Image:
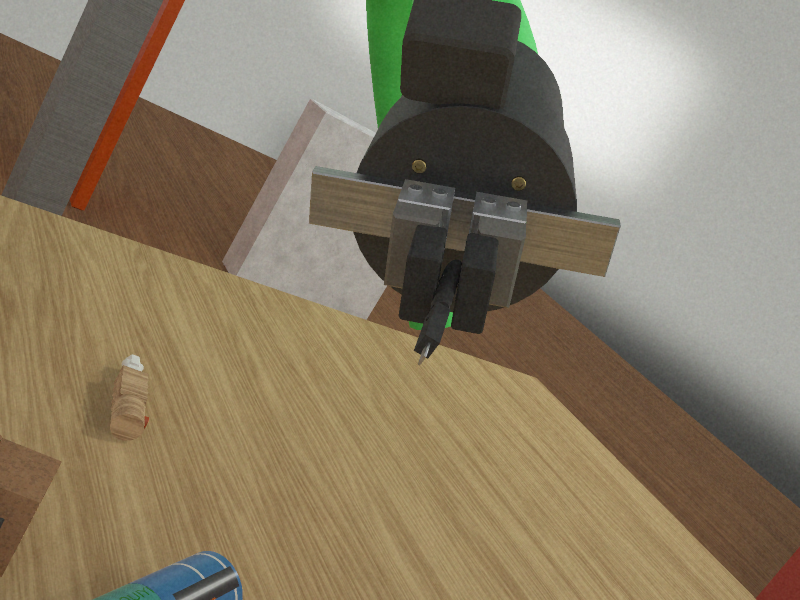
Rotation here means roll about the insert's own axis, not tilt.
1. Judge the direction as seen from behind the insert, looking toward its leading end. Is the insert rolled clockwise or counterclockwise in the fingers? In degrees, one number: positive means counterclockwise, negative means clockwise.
21.3
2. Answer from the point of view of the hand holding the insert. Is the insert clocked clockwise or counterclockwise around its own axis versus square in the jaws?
Counterclockwise
